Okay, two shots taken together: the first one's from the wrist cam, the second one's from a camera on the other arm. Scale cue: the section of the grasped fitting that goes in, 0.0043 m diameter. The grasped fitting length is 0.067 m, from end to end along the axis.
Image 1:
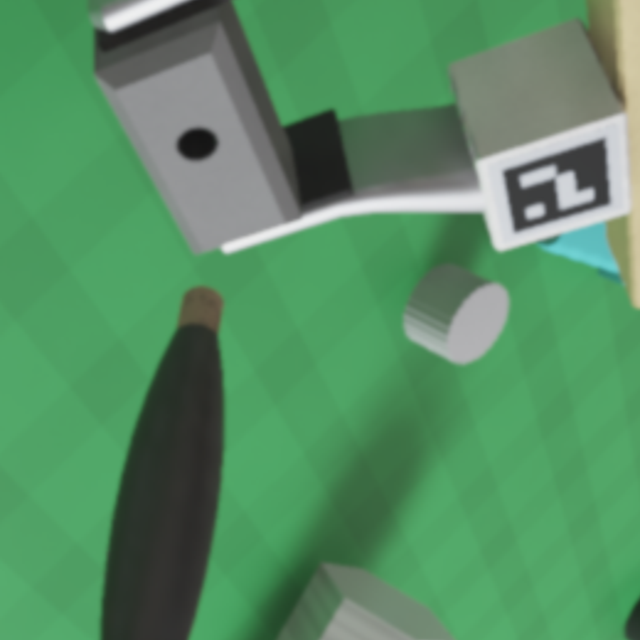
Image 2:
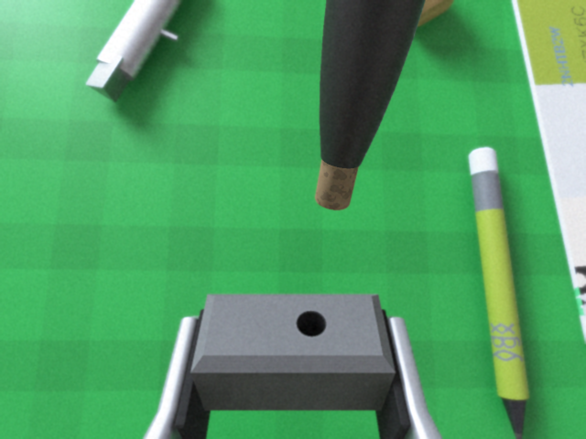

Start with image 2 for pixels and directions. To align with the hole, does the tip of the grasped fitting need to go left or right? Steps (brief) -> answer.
Tip at (332, 201), hole at (311, 323)
Gap along the axis ≈ 25.6 mm
Pushed straight in, it lands at (321, 322)
Its miss has a component of 10.0 px right
Scale that way ≈ 6.07 px/mm
Offset = 10.0 / 6.07 = 1.6 mm
So: Left
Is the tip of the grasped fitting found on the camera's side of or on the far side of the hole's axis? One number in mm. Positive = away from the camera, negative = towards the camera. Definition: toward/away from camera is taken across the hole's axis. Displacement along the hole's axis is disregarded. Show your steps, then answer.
Image 2: tip at (332, 201), hole at (311, 323)
Image 1: tip at (203, 300), hole at (197, 144)
Let g be the gap along the axis, d the offset away from image 2's camera, and s the offset to the right in image 2
s ≈ 1.7 mm
In image 2 it looks 14.3 mm out along the axis: 0.55 g + 0.84 d - 0.02 s = 14.3
In image 1 it looks -0.7 mm across the axis (right is positive): -0.98 d - 0.19 s = -0.7
Solving: g = 25.5 mm, d = 0.4 mm
So: 0.4
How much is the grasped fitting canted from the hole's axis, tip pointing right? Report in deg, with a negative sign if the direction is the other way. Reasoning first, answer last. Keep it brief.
Tip at (332, 201)
10 mm back along its center line: (349, 120)
If it were straight, that would be at (338, 124)
The difference has a component of 10.4 px right
At about 9.67 px/mm, that's 10.4 / 9.67 = 1.1 mm
Its tail end leans asin(1.1 / 10) = 6° that way, so its tip points left
So: -6
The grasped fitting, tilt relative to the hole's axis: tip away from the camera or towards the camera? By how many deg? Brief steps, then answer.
Tip at (332, 201)
10 mm back along its center line: (349, 120)
If it were straight, that would be at (338, 124)
The difference has a component of 6.9 px away from the camera
At about 4.4 px/mm, that's 6.9 / 4.4 = 1.6 mm
Its tail end leans asin(1.6 / 10) = 9° that way, so its tip points towards the camera
So: Towards, 9°
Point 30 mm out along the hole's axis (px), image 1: (213, 343)
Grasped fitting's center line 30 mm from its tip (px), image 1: (157, 556)
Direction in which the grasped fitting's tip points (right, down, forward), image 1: [0.19, -0.77, 0.61]
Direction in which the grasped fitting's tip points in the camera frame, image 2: [-0.12, 0.83, 0.54]
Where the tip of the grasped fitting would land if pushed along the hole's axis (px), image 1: (190, 134)
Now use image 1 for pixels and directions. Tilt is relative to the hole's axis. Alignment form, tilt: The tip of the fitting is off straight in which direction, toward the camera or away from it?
The tip is off straight by 4° away from the camera.
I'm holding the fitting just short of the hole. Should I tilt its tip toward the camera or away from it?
Toward the camera.
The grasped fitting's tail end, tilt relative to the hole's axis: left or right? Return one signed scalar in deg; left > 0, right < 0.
10
